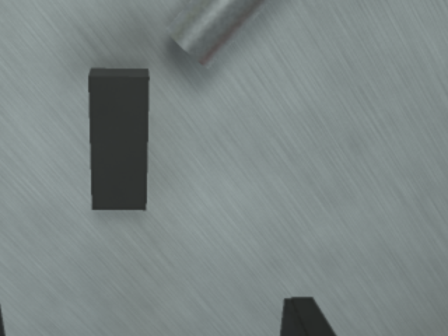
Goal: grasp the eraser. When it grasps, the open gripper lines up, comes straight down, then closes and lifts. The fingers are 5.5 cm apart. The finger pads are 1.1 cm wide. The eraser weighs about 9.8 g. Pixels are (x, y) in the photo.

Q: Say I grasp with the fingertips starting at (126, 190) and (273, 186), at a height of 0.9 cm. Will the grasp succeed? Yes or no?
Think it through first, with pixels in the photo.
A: Way in: a finger hits the eraser at (126, 204).
Answer: No
